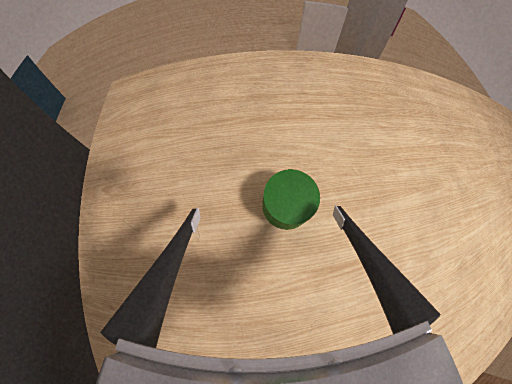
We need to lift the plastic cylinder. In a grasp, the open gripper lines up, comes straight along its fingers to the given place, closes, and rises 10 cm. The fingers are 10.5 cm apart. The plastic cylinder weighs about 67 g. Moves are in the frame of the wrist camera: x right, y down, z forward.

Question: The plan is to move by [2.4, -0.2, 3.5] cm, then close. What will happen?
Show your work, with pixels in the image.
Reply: Open fingertips: [234, 206] and [342, 204]
Their height above the table: 2.4 cm
Way in: clear.
The fingers overlap it by 2.3 cm from their tips.
Width at the pads: 5.0 cm
Once gripped, the pads press on it about 10° from head-on.
Weight: about 67 g
Center of mass: [289, 201]
The pads can hold that.
Answer: It's held firmly, and lifts cleanly.

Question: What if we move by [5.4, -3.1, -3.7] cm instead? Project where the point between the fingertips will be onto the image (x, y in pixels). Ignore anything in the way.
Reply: [356, 167]

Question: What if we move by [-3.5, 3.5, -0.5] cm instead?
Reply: [221, 258]

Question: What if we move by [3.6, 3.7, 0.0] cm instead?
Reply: [312, 256]

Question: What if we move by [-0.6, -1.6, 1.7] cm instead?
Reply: [259, 190]

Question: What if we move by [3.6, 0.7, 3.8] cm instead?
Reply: [302, 214]

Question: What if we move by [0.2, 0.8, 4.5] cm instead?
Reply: [267, 215]
